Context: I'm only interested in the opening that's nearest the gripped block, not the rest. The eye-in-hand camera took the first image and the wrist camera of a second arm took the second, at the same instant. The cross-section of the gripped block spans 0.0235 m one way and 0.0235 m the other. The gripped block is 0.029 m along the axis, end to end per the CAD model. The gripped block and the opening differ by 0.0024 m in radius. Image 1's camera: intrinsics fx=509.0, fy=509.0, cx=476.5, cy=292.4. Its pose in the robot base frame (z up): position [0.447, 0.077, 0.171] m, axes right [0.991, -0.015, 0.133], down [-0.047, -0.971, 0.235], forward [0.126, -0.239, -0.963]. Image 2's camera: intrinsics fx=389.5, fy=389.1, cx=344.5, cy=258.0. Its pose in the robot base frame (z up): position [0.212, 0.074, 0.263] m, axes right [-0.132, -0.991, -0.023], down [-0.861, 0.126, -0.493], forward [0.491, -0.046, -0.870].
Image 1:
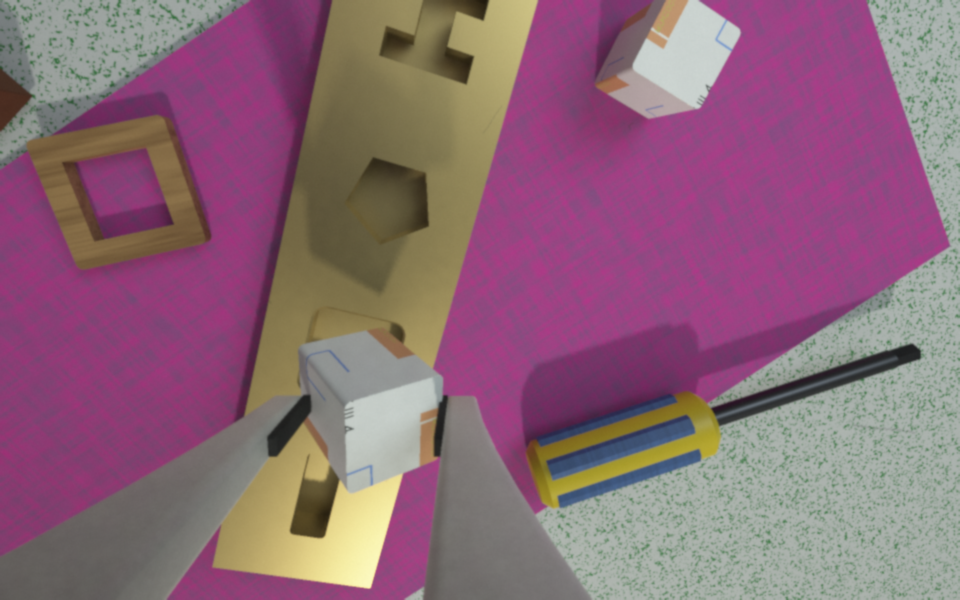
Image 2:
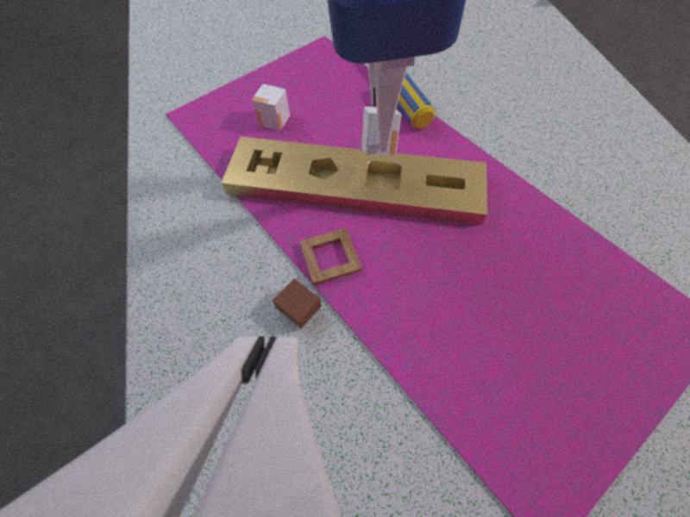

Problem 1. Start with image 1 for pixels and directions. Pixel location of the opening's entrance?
(351, 358)

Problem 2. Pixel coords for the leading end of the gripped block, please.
(345, 375)

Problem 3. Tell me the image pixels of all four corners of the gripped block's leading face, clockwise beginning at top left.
(297, 345), (385, 326), (385, 400), (303, 426)

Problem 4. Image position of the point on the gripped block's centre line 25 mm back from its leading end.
(388, 424)

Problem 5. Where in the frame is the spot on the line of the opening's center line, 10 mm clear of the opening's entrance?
(347, 369)

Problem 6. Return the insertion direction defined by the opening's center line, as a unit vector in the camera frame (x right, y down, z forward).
[-0.13, -0.23, 0.96]

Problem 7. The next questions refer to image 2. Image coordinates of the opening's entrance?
(383, 175)

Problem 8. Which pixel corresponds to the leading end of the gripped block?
(378, 150)

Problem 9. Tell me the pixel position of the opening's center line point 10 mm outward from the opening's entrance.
(384, 166)

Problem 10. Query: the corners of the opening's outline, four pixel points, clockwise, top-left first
(368, 160), (401, 164), (398, 190), (364, 186)

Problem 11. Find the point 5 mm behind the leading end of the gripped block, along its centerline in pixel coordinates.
(378, 143)

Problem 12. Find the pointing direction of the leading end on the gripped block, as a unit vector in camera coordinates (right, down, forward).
[-0.06, 0.85, 0.52]

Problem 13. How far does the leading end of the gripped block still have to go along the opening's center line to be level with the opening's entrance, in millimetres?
27.7 mm

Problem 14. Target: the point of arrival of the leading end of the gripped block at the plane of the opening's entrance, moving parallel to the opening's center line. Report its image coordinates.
(376, 174)

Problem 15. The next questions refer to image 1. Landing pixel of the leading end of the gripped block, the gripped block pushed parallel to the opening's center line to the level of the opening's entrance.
(355, 341)

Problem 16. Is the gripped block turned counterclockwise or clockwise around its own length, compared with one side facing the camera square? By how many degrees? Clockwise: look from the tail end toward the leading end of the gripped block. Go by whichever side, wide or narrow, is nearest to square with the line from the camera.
clockwise, 32.3°

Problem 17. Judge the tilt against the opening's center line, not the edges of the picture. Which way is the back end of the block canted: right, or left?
It's canted right.

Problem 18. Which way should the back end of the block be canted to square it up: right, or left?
It should be canted left.

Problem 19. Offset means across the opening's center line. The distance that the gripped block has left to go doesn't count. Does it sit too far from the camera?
No.

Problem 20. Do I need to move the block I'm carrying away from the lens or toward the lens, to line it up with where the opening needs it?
I need to move it away from the lens.

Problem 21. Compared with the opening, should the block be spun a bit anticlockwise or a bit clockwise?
clockwise

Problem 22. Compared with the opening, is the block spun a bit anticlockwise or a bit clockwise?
anticlockwise
